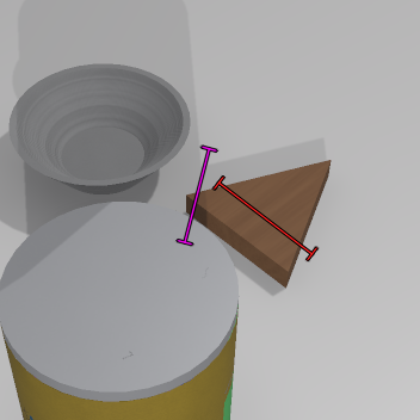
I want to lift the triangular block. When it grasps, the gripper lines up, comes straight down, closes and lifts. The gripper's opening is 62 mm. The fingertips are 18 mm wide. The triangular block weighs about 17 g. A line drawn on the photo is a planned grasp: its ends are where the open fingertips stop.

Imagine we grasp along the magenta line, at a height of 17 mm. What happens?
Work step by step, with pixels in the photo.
Open fingertips: (184, 242) and (209, 148)
Way in: clear.
Between the pads: nothing. They close 5 mm short of it.
Answer: The fingers miss it, and close on air.
